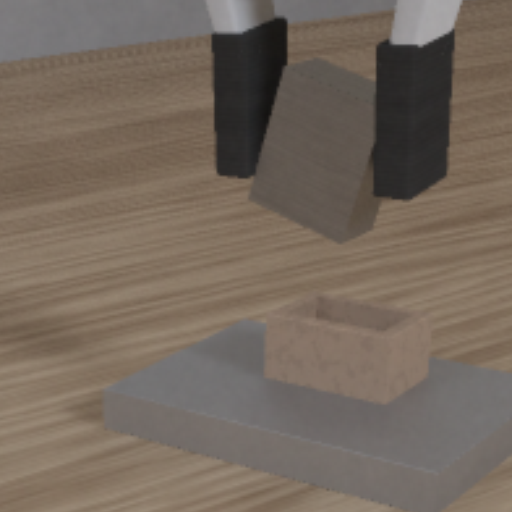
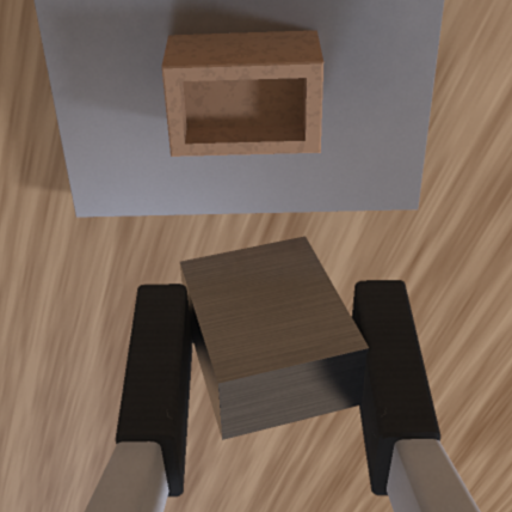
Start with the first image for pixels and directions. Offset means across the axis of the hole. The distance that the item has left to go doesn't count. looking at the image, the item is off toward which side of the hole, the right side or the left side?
the left side

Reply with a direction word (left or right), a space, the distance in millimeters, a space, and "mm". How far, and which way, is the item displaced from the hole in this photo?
left 11 mm

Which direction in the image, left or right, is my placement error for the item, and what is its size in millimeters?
Left, 11 mm

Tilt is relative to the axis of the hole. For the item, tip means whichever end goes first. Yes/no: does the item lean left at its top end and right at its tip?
no

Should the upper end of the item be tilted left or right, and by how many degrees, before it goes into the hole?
Left, 14 degrees

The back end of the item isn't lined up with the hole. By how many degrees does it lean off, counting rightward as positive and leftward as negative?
+14°

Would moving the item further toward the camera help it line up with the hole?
No

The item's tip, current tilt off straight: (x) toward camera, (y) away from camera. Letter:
y
